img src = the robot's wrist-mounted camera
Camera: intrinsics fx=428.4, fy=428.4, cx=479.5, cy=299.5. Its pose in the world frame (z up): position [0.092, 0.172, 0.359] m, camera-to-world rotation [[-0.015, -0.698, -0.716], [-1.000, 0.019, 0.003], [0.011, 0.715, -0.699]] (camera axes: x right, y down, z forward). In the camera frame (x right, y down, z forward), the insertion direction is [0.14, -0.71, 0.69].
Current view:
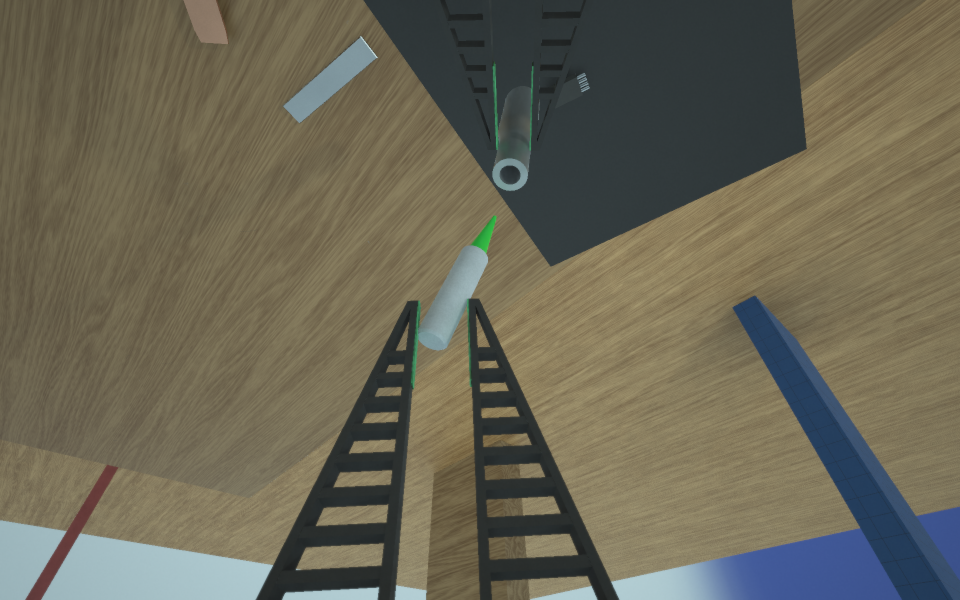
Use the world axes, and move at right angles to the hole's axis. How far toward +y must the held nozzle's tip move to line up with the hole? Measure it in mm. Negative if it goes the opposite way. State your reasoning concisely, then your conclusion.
Move to the right ≈ 3.5 mm, along [-0.14, -0.98, 0.15]
Move away from the viewer ≈ -21.3 mm, along [-0.99, 0.14, -0.02]
y: 3.5 × -0.98 + -21.3 × 0.14 = -6.4 mm
Final answer: -6.4
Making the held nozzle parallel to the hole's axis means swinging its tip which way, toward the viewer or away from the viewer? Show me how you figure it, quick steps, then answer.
Tip at [494, 216]
50 mm back along its center line: [459, 286]
If it were straight, that would be at [481, 284]
The difference has a component of 7.7 px away from the viewer
At about 1.65 px/mm, that's 7.7 / 1.65 = 4.7 mm
Its rear end leans asin(4.7 / 50) = 5° that way, so its tip points toward the viewer
Final answer: away
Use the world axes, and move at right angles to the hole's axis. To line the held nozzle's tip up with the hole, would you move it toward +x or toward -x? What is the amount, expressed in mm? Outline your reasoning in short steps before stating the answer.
Move to the right ≈ 3.5 mm, along [-0.14, -0.98, 0.15]
Move away from the viewer ≈ -21.3 mm, along [-0.99, 0.14, -0.02]
x: 3.5 × -0.14 + -21.3 × -0.99 = 20.6 mm
Final answer: 20.6 mm +x
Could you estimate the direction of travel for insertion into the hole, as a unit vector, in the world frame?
[0.00, -0.15, -0.99]
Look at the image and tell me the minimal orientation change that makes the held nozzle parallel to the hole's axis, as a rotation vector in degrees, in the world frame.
[12, 4, -1]
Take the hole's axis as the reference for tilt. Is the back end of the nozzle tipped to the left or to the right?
left
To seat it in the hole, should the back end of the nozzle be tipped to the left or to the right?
right
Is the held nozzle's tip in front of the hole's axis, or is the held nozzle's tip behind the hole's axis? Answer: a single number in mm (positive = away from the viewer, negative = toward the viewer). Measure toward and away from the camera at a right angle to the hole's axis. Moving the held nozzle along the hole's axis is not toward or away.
+21.3
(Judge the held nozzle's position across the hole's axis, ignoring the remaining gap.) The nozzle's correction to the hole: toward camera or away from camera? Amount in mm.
Toward camera, 21.3 mm.
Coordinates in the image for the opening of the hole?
[509, 175]
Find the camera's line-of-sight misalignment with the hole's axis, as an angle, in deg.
30
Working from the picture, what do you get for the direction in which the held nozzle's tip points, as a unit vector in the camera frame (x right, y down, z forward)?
[0.33, -0.72, 0.61]
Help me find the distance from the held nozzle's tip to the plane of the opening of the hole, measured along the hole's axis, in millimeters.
5.7
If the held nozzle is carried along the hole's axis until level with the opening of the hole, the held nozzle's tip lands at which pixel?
[496, 210]
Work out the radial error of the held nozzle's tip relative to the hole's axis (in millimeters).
21.6
